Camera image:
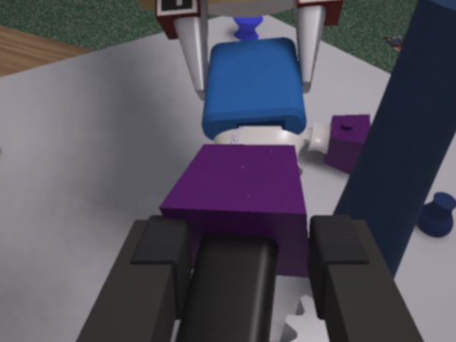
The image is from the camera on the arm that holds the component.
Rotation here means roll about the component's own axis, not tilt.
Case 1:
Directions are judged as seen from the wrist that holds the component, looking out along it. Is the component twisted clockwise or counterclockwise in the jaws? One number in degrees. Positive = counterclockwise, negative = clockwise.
+8

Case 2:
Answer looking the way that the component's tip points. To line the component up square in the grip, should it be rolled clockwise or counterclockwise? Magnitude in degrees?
8 degrees clockwise

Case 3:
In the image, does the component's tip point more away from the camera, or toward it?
Away
